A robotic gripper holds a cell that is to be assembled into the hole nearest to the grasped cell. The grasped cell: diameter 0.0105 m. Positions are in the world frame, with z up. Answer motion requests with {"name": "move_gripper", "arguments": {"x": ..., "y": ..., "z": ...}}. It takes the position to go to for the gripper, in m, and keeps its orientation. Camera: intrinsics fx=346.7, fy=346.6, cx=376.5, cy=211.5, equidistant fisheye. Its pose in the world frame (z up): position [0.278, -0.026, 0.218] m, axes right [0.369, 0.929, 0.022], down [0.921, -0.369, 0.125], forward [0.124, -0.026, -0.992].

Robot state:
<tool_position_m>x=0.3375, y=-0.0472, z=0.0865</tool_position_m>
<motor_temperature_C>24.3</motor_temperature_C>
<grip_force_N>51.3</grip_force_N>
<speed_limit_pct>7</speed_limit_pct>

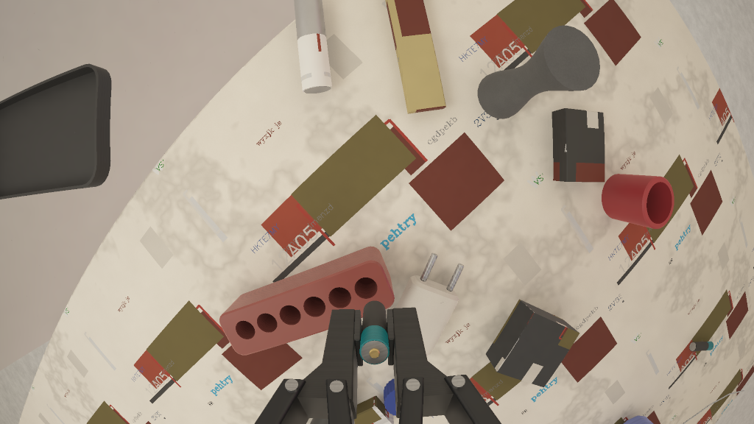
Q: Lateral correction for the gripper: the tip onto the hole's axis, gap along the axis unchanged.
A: {"name": "move_gripper", "arguments": {"x": 0.3355, "y": -0.0510, "z": 0.0865}}

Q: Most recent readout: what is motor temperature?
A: 24.3 C
